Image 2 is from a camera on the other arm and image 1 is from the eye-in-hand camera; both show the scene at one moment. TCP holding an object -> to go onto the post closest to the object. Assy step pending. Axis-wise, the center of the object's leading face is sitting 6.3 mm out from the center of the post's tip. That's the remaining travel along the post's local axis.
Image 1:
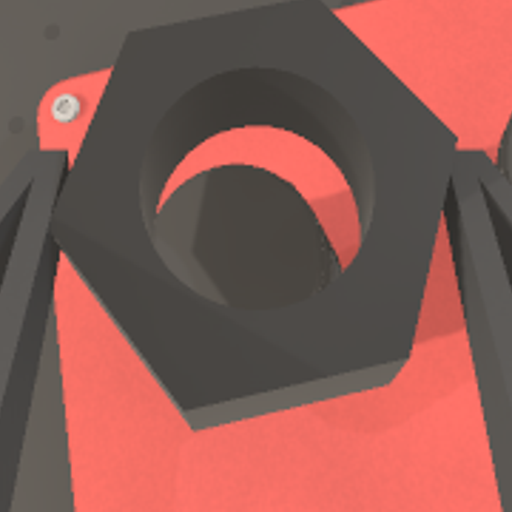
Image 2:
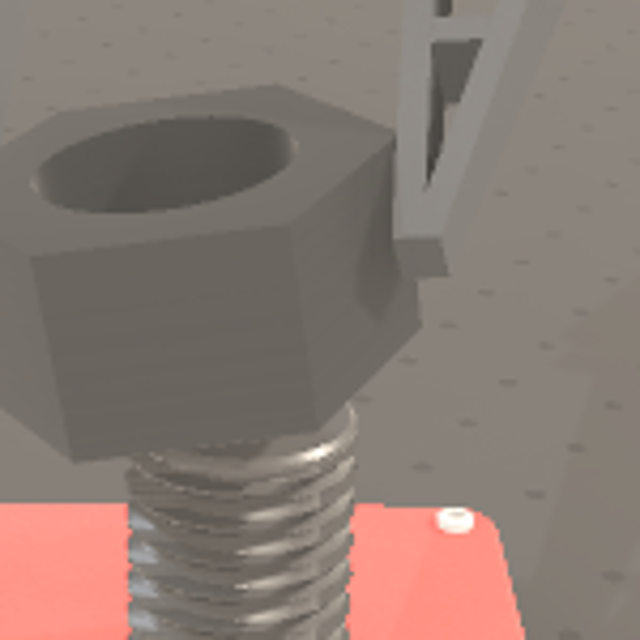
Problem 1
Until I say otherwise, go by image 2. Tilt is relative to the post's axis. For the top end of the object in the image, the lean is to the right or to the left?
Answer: left
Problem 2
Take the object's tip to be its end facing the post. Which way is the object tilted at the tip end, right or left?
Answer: Right
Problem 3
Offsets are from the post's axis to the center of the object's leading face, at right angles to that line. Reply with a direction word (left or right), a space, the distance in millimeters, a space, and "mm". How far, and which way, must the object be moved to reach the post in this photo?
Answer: right 4.5 mm
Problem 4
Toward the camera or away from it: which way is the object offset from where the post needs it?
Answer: Toward
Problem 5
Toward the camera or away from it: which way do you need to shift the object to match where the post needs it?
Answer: Away
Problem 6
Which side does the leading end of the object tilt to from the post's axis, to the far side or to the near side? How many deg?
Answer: far side, 2 degrees
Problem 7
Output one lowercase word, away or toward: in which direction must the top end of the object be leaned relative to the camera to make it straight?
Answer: away
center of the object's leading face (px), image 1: (257, 228)
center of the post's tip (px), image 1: (231, 258)
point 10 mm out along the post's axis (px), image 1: (217, 245)
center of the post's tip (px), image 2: (242, 412)
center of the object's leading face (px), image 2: (197, 358)
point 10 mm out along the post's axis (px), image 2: (244, 319)
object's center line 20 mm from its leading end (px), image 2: (165, 166)
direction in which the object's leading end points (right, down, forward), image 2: [0.10, 0.87, 0.48]
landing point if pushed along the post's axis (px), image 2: (197, 417)
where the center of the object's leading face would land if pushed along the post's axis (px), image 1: (264, 237)
